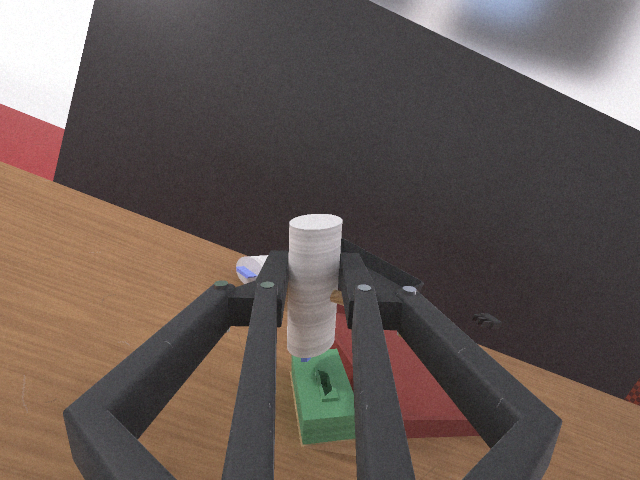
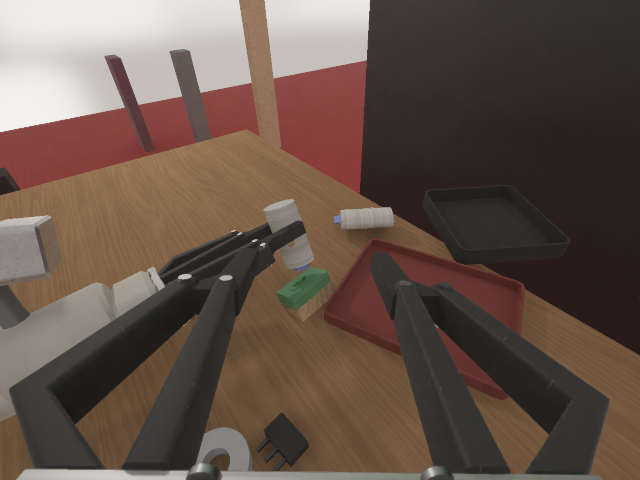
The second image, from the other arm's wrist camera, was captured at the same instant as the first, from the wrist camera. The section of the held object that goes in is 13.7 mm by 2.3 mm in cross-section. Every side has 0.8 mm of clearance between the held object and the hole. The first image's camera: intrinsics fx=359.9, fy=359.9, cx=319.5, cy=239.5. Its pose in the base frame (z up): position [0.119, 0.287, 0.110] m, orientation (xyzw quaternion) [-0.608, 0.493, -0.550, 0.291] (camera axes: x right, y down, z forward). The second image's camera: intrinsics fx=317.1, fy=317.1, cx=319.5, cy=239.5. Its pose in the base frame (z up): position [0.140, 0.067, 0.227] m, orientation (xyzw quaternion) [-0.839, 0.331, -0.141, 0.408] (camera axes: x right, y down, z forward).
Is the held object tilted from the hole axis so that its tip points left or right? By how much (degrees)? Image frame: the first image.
0 degrees
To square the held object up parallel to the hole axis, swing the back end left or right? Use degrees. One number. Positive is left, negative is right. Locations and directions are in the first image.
0
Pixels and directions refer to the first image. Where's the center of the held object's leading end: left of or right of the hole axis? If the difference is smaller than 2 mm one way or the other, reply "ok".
left
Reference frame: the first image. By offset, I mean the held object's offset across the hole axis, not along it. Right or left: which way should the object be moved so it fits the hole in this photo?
right
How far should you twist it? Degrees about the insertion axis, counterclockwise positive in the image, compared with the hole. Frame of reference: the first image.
+39
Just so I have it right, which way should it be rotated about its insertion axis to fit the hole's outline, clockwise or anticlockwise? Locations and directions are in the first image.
Anticlockwise
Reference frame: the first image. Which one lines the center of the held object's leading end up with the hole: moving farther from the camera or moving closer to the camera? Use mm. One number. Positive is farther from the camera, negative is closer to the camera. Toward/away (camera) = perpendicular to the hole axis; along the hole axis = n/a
-10
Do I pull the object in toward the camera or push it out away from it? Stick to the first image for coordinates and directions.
Pull it in toward the camera, 10 mm.
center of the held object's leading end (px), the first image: (310, 355)
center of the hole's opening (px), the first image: (325, 381)
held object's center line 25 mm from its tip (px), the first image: (312, 308)
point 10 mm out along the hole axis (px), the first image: (326, 362)
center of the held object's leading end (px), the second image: (302, 269)
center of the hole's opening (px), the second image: (299, 282)
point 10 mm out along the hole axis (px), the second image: (295, 273)
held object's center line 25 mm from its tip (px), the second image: (293, 246)
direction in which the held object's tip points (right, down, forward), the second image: [0.28, 0.87, 0.40]
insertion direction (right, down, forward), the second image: [0.29, 0.87, 0.40]
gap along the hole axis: 6 mm
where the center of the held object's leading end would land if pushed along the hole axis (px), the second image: (304, 274)
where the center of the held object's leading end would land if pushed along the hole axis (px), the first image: (310, 366)
